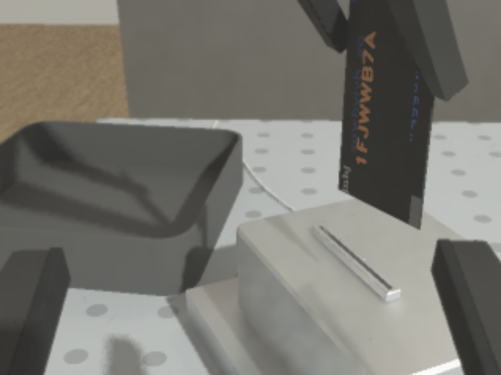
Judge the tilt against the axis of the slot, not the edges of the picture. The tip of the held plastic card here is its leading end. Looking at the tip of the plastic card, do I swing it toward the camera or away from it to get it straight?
Away
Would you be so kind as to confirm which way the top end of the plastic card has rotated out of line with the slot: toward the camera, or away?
Away
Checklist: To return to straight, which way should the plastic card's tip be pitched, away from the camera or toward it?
The tip should be pitched 10° away from the camera.
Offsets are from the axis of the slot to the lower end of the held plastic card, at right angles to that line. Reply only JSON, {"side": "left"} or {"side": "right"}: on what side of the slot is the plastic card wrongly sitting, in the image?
{"side": "right"}
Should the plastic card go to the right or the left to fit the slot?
It should go to the left.
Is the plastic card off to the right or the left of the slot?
It's off to the right.
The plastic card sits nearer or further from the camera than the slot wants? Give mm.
Nearer, 15.8 mm.
